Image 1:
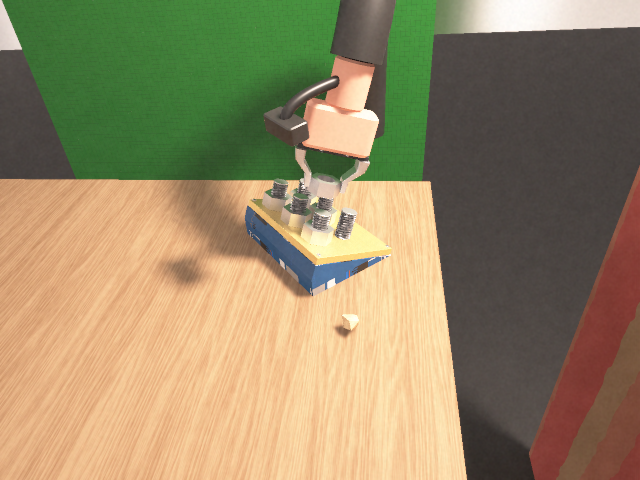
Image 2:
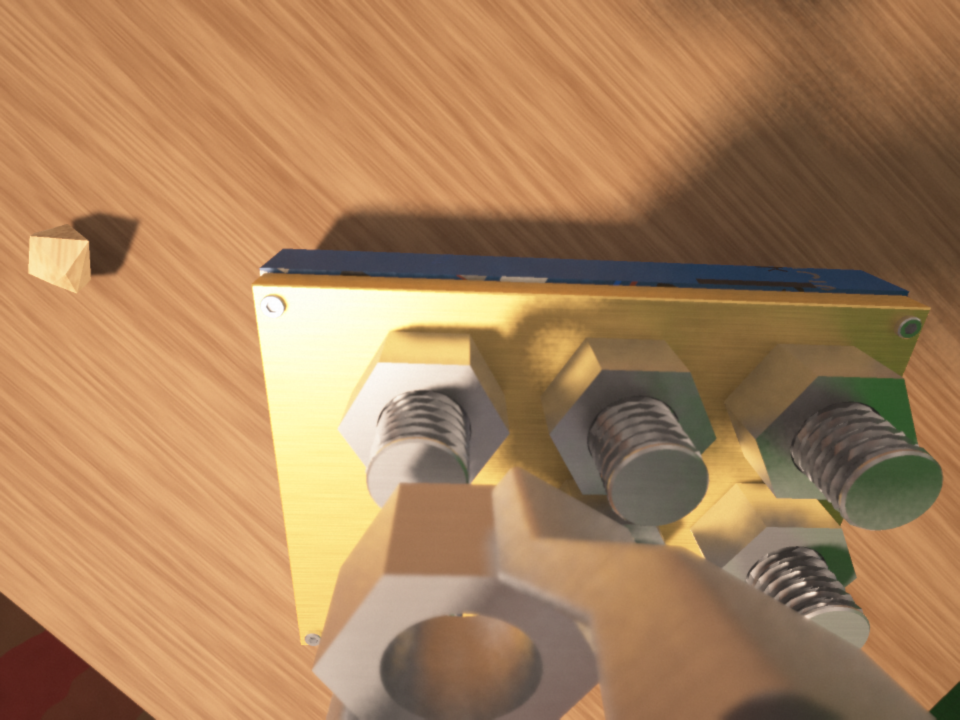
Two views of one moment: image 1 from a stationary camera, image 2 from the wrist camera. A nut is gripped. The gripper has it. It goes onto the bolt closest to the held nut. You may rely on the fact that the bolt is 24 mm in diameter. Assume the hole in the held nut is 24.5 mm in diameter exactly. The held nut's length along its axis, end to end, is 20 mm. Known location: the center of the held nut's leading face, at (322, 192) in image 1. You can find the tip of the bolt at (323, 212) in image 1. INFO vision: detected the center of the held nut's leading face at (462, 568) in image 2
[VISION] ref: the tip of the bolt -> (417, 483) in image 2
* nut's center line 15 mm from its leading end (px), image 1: (325, 182)
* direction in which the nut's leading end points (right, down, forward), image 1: [-0.22, 0.87, 0.43]
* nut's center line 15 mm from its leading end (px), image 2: (461, 640)
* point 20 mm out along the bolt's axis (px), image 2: (408, 549)
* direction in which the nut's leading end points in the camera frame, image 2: [-0.02, -0.42, 0.91]
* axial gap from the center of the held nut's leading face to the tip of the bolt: 25 mm
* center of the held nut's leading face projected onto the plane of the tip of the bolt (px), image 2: (463, 483)
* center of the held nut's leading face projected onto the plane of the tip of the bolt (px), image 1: (318, 209)
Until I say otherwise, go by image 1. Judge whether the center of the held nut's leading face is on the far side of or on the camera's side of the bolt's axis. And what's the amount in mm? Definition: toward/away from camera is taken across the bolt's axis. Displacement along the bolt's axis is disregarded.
7 mm to the far side
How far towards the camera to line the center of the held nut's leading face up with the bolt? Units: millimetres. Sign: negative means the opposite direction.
7
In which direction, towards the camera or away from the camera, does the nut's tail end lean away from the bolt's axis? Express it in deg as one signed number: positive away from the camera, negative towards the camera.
-1
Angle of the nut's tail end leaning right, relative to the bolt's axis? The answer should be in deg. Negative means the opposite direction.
0
